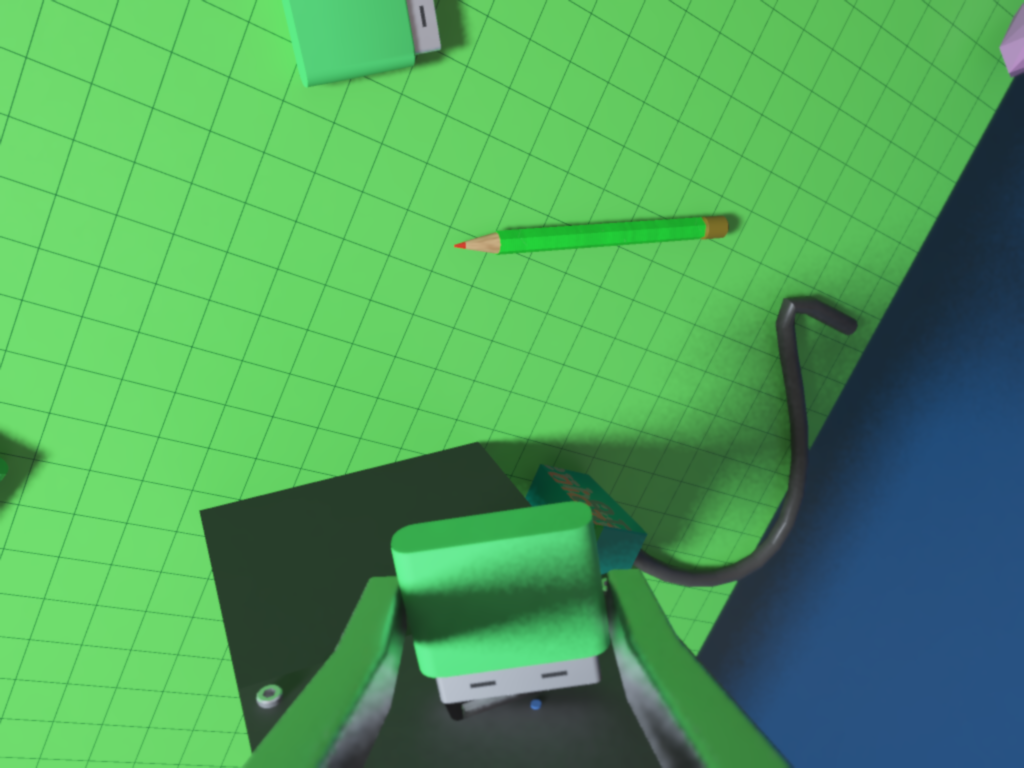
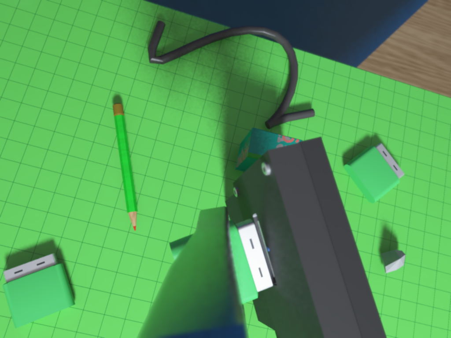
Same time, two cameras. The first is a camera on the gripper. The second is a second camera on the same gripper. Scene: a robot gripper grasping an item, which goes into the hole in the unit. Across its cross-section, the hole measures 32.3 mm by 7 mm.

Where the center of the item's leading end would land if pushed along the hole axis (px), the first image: [521, 689]
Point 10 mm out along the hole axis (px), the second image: [243, 255]
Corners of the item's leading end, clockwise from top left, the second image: [249, 217], [254, 222], [273, 286], [268, 280]
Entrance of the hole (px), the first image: [523, 683]
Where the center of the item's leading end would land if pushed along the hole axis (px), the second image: [265, 251]

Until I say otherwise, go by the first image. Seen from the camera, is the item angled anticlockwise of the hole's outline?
No

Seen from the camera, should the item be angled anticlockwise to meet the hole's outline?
Yes

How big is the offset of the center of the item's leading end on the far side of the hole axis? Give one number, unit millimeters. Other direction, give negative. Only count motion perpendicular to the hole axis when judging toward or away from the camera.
-2
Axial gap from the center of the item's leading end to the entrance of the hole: 2 mm

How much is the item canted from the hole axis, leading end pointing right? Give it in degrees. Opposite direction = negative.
+6
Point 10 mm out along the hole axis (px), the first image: [520, 645]
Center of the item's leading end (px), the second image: [261, 252]
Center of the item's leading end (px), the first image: [521, 682]
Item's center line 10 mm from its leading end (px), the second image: [240, 260]

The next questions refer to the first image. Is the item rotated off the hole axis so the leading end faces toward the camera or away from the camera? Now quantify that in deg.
Toward, 3°
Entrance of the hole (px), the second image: [264, 249]

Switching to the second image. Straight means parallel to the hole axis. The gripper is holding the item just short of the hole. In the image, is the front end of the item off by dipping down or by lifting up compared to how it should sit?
up

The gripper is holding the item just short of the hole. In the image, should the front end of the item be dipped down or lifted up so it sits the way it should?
down
